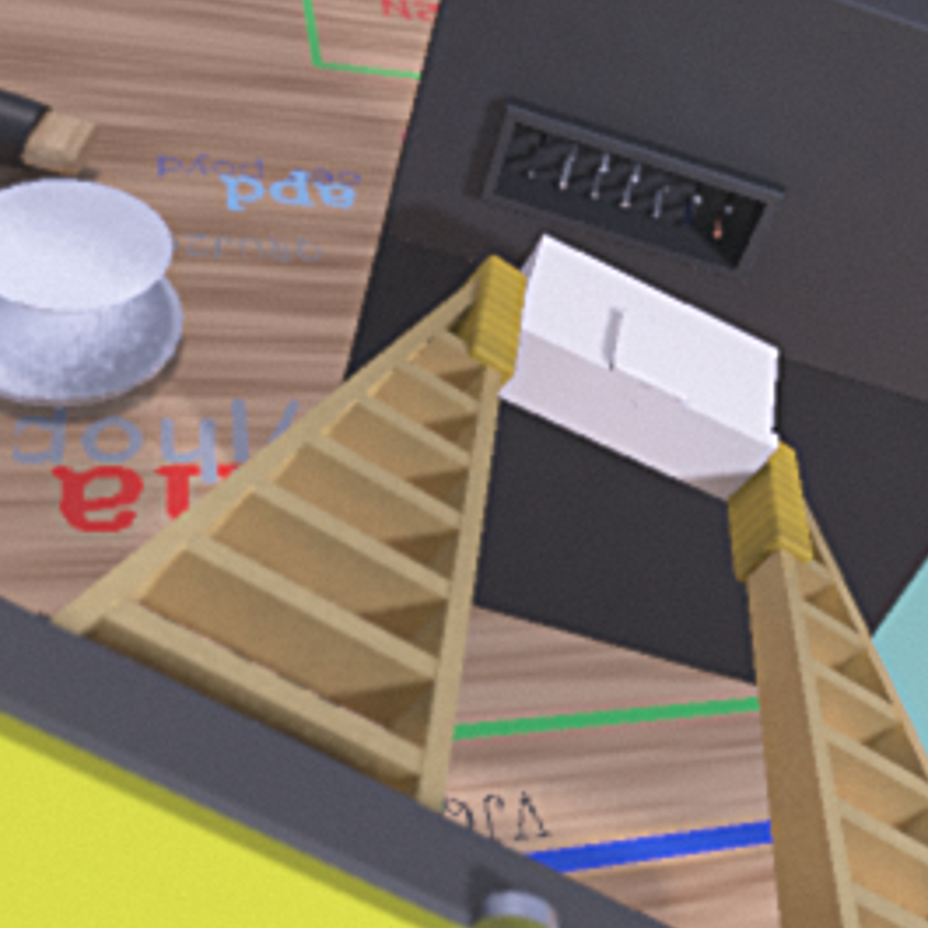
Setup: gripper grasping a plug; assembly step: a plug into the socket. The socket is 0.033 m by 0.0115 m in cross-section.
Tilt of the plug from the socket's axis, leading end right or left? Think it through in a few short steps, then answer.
Leading end at (642, 319)
10 mm back along its center line: (631, 376)
If it were straight, that would be at (634, 373)
The difference has a component of 3.2 px left
At about 8.48 px/mm, that's 3.2 / 8.48 = 0.4 mm
Its tail end leans asin(0.4 / 10) = 2° that way, so its leading end points right
Answer: right
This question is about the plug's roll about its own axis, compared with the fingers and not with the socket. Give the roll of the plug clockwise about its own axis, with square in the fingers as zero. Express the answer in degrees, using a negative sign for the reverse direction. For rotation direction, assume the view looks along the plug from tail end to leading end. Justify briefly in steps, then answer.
Across its leading end, its midline runs from (525, 262) to (754, 373)
Square in the fingers, that would run from (536, 249) to (742, 385)
So it's rolled about 10° counterclockwise
Answer: -10
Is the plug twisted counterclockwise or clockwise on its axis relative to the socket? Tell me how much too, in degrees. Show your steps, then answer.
Across its leading end, its midline runs from (525, 262) to (754, 373)
Matched to the socket, that would run from (518, 278) to (764, 359)
So it's rolled about 10° clockwise
Answer: clockwise, 10°
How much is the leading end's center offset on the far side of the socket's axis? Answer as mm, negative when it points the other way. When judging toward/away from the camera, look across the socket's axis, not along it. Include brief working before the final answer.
Leading end at (642, 319), socket at (629, 198)
Gap along the axis ≈ 10.9 mm
Pushed straight in, it lands at (649, 266)
Its miss has a component of 63.5 px away from the camera
Scale that way ≈ 6.28 px/mm
Offset = 63.5 / 6.28 = 10.1 mm
Answer: 10.1
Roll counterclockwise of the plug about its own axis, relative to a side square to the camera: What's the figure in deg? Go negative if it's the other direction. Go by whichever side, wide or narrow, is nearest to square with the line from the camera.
-20
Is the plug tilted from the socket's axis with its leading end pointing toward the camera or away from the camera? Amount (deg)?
toward, 4°
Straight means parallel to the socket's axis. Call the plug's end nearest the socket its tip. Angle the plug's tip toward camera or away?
away
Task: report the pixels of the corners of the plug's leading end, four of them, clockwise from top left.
(544, 233), (777, 348), (732, 398), (508, 290)
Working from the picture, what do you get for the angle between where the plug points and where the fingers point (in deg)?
13°
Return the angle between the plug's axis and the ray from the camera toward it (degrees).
44°
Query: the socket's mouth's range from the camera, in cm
16.3 cm
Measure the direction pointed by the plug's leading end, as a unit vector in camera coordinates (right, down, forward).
[0.14, -0.62, 0.78]
